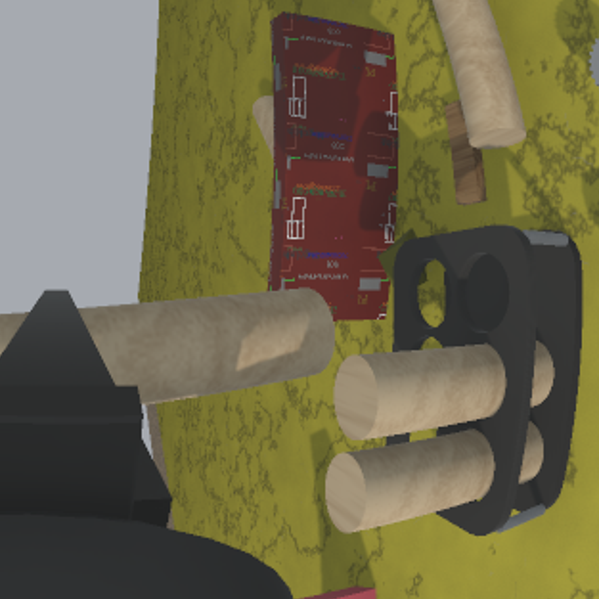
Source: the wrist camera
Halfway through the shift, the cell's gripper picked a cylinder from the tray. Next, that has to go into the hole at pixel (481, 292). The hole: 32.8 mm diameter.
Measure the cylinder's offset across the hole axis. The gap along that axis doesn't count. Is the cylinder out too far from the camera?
Yes

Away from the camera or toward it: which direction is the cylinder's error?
Away from the camera.

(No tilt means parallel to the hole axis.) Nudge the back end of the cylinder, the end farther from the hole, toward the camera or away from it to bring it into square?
Away from it

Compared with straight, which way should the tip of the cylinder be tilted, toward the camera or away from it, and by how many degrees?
Toward the camera, 11°

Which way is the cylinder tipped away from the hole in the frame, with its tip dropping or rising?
rising

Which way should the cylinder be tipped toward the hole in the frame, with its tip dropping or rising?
dropping

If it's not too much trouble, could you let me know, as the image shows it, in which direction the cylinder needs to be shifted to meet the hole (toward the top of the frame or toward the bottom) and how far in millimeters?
Toward the top of the frame, 12 mm
